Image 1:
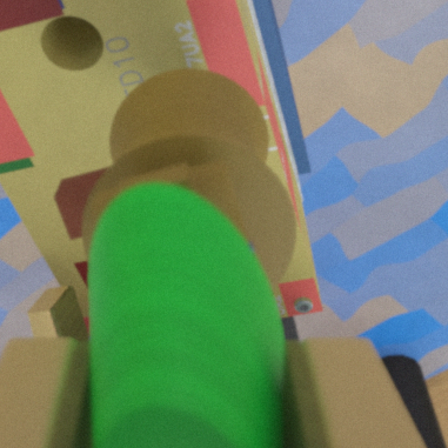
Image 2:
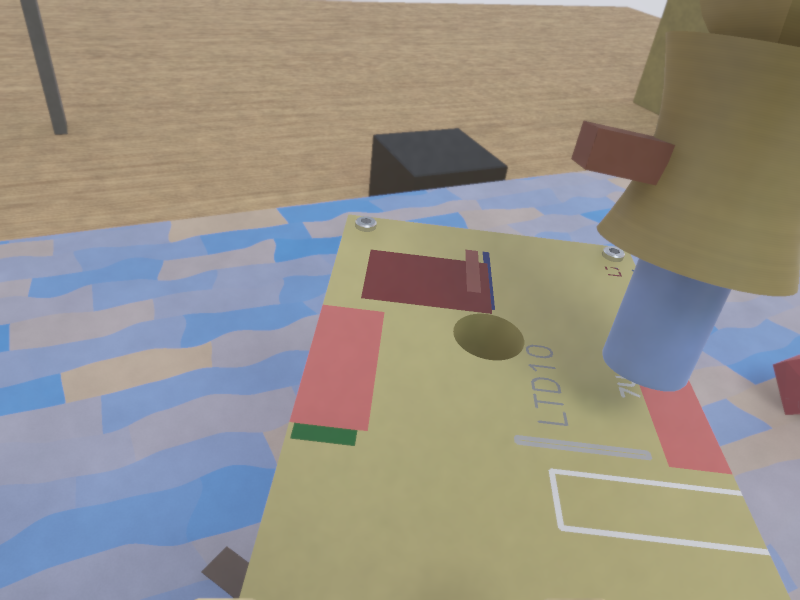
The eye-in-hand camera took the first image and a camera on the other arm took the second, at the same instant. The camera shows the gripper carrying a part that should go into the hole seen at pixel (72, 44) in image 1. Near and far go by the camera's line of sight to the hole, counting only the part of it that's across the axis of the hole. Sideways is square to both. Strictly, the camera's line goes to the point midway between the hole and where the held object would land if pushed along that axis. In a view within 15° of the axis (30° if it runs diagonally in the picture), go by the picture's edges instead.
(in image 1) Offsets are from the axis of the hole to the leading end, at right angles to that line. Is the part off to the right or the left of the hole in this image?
The right

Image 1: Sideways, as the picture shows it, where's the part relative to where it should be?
Too far right

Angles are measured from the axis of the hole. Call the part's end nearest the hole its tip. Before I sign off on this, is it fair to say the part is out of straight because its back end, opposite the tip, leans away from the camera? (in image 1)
No

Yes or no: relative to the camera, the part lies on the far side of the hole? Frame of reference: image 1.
Yes

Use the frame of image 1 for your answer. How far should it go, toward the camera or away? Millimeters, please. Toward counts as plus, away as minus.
+3 mm

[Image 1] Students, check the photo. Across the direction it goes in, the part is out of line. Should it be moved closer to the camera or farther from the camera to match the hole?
Closer
